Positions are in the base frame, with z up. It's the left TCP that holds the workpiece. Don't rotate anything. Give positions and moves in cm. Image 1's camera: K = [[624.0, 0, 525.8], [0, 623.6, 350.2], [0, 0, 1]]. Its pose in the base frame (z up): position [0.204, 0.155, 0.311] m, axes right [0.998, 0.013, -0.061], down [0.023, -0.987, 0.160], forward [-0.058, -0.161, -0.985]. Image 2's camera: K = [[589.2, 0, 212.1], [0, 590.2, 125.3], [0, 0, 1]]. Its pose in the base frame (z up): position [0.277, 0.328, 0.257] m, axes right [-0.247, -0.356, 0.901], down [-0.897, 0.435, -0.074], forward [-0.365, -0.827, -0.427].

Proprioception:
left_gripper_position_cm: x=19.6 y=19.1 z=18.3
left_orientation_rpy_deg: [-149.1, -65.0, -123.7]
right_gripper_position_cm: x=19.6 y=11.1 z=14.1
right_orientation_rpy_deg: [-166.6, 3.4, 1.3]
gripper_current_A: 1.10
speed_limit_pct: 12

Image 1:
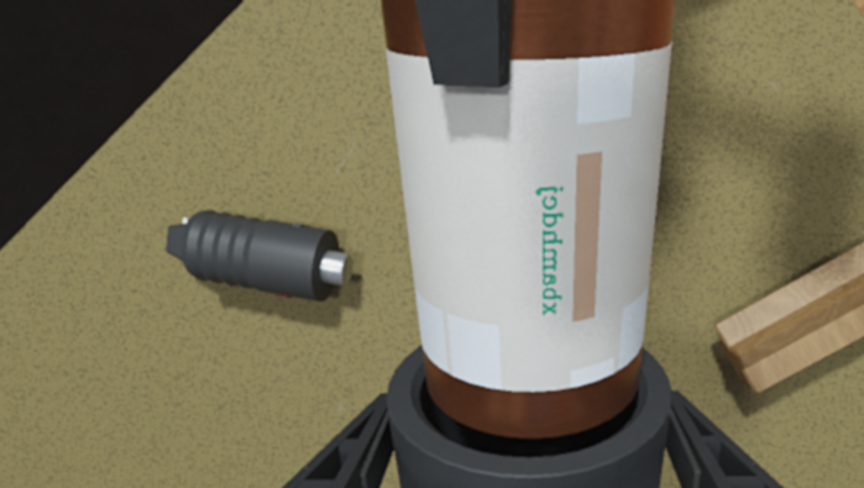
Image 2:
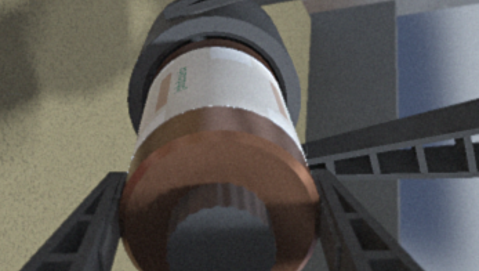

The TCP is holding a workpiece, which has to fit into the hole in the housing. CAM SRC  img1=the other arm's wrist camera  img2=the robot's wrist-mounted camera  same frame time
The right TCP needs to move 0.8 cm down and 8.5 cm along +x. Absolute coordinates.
x=28.1 y=11.1 z=13.3
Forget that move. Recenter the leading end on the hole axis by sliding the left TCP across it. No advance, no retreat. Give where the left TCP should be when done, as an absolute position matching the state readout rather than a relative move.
x=19.5 y=19.1 z=18.3
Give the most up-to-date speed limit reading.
12%
